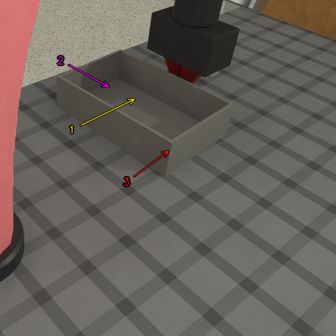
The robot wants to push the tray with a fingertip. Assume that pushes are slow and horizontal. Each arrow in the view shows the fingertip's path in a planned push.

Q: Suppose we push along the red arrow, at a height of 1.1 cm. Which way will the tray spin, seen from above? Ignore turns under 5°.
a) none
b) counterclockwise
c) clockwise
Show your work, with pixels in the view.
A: The push goes from (134, 176) to (168, 151).
In the view, it goes mostly right.
The center of mass is at (139, 110).
The push's line passes below the center of mass.
Pushing right, below the center of mass, turns it counterclockwise.
Answer: b
